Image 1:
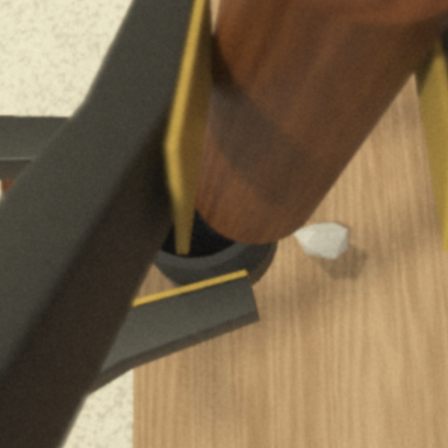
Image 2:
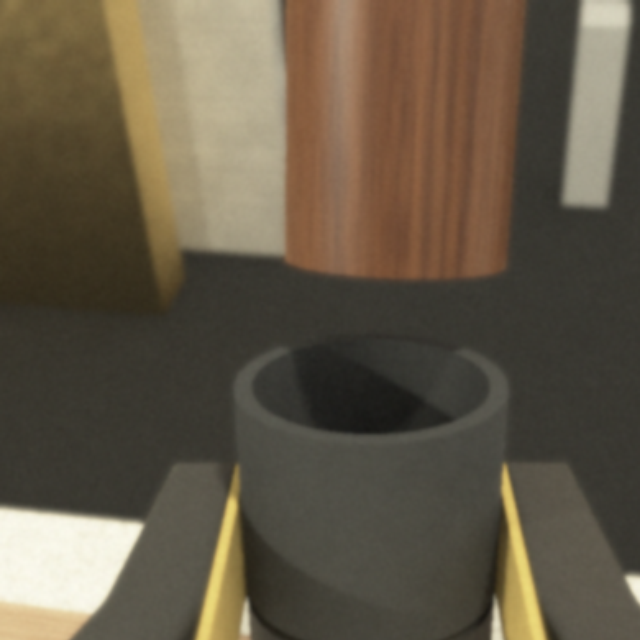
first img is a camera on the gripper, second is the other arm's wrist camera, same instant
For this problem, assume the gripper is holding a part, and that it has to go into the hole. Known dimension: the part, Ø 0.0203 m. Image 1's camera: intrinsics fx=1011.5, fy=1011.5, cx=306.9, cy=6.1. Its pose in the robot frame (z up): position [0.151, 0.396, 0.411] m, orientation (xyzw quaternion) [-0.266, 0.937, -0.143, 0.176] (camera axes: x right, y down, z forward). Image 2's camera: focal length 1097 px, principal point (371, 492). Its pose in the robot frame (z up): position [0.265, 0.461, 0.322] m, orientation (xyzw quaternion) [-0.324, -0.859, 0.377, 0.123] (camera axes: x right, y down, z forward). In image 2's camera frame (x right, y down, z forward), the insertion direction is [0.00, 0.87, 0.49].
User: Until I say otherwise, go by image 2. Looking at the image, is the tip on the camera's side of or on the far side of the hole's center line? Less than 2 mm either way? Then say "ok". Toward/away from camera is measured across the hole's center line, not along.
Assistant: Far side
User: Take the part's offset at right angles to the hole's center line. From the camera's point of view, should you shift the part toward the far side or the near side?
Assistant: The near side
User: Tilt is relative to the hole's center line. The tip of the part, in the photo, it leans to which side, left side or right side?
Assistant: left
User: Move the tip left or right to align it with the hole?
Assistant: Left
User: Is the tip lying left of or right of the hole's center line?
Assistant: Right
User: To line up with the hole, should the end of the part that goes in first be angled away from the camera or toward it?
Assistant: away
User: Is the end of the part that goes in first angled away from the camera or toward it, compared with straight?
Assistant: toward
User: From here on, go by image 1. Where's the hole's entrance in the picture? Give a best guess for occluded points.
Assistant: (195, 191)
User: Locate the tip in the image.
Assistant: (256, 176)
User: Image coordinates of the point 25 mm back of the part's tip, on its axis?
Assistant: (277, 125)
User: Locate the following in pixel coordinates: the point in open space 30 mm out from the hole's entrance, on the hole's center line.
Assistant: (170, 136)
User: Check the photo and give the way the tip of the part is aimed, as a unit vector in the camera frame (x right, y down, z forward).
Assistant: [-0.15, 0.41, 0.90]
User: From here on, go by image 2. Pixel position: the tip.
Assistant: (395, 261)
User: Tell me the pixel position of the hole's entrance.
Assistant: (371, 382)
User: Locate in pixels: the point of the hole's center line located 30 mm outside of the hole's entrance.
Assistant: (371, 8)
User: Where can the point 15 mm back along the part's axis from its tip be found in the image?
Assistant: (402, 86)
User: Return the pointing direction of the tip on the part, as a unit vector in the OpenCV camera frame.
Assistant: [-0.03, 0.94, 0.34]
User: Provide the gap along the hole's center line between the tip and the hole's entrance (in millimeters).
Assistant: 8
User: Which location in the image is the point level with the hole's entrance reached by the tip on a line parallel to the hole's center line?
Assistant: (394, 341)
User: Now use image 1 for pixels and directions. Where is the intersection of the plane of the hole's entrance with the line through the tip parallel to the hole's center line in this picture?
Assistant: (259, 188)
